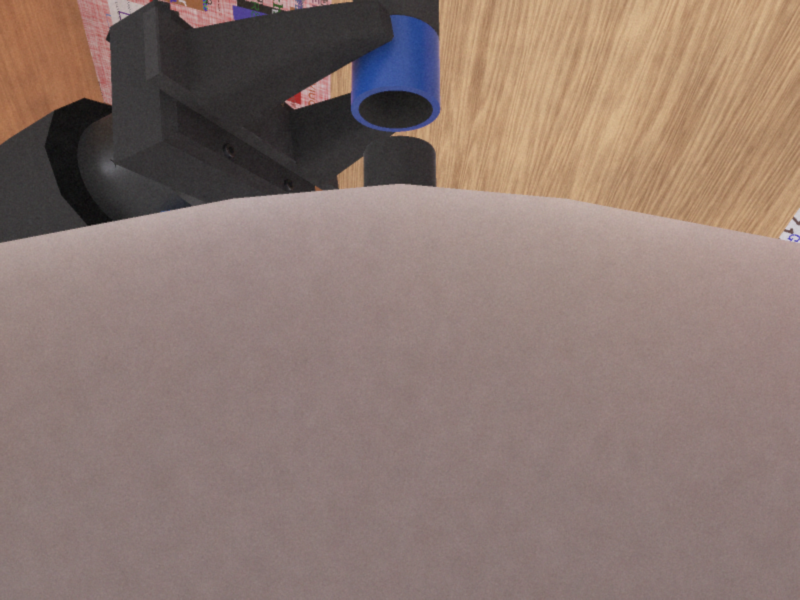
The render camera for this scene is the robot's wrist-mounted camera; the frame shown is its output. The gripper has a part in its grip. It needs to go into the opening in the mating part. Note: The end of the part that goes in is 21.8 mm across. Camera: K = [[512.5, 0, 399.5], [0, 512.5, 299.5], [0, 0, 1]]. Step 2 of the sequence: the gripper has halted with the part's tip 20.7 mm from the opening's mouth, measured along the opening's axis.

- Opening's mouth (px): (395, 110)
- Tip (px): (399, 151)
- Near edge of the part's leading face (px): (399, 135)
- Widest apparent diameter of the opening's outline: 74 px
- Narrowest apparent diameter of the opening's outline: 38 px
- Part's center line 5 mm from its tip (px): (399, 167)
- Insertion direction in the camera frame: [0.00, -0.99, 0.15]
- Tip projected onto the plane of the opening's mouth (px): (399, 87)
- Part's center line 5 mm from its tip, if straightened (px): (399, 167)
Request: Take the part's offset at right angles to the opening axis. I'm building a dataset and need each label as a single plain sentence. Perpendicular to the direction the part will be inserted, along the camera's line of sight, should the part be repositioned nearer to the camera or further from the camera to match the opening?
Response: It should be repositioned further from the camera.
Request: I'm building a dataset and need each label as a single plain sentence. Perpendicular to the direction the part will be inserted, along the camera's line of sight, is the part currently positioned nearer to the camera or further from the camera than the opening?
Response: It is positioned nearer to the camera.
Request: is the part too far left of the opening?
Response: no
